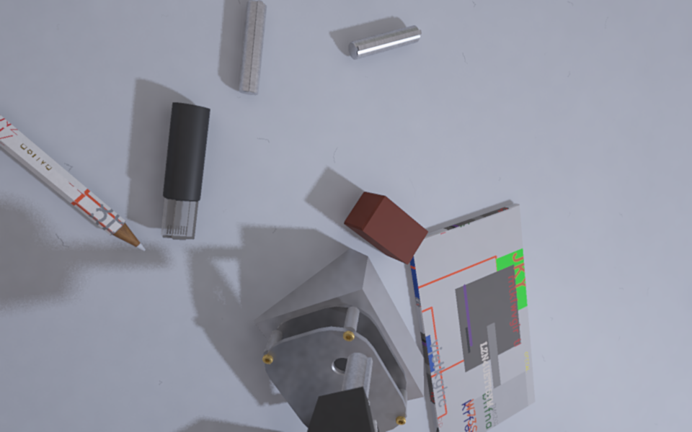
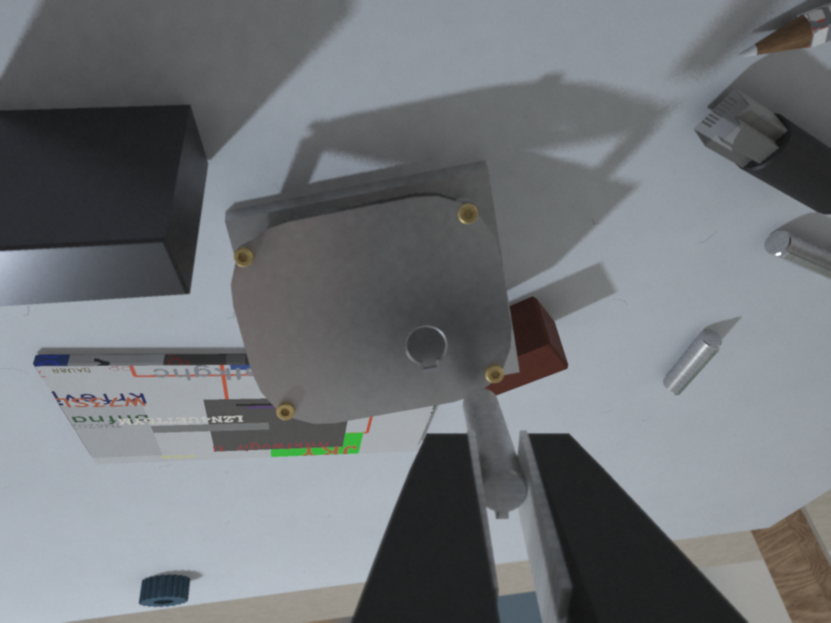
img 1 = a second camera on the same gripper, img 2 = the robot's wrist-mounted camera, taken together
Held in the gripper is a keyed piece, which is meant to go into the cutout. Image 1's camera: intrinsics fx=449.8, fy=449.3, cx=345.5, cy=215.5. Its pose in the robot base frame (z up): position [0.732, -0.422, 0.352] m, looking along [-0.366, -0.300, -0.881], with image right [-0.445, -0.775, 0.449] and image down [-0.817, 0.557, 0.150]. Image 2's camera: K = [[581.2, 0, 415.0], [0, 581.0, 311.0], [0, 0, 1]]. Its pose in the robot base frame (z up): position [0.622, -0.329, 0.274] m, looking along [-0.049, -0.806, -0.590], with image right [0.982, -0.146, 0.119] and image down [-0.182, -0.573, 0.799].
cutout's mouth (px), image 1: [343, 366]
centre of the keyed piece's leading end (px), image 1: [358, 359]
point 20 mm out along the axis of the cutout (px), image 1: [336, 408]
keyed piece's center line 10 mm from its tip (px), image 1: [354, 381]
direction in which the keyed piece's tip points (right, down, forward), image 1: [0.15, -0.47, 0.87]
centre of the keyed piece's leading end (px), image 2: [480, 404]
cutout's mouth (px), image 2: [426, 346]
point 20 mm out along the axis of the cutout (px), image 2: [428, 378]
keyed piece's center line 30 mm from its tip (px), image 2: [499, 476]
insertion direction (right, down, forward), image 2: [0.00, -0.26, 0.97]
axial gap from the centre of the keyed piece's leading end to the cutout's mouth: 9.2 mm
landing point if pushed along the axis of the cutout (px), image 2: [476, 388]
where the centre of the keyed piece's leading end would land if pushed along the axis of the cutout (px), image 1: [361, 342]
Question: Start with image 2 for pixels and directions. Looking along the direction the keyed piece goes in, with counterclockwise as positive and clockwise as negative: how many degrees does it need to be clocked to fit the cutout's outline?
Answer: 11°
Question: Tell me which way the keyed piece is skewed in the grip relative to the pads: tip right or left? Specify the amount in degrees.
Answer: 0°
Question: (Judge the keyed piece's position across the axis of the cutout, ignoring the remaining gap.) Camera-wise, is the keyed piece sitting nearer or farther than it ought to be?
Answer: farther
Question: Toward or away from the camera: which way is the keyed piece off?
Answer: Away from the camera
